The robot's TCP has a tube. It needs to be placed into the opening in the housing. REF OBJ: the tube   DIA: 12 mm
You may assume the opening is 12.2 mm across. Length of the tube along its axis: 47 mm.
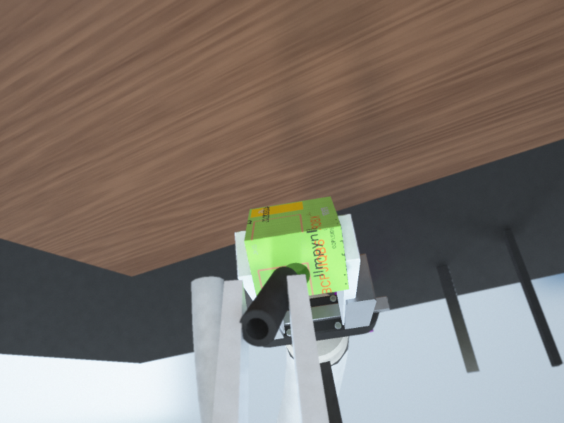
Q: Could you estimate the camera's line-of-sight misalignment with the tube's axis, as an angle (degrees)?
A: 20.9
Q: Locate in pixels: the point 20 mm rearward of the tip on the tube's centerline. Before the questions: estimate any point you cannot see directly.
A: [275, 297]
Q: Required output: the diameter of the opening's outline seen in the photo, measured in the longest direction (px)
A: 29
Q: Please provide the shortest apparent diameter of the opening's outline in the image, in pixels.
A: 25
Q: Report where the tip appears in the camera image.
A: [284, 280]
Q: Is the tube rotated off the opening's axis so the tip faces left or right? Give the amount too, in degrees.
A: 10.5° right
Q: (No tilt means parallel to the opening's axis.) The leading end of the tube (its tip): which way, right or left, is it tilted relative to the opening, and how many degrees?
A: Right, 10.5°
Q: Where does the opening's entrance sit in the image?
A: [295, 275]
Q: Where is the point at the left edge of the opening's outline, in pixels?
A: [281, 276]
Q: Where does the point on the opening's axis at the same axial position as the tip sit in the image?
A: [295, 279]
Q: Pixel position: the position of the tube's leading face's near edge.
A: [284, 266]
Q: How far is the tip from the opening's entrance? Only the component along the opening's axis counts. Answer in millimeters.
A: 3.5 mm
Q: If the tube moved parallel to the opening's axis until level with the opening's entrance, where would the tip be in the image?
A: [284, 276]
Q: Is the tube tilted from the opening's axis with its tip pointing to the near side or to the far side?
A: far side
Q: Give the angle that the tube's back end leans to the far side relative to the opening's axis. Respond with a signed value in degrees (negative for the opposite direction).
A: -12.2
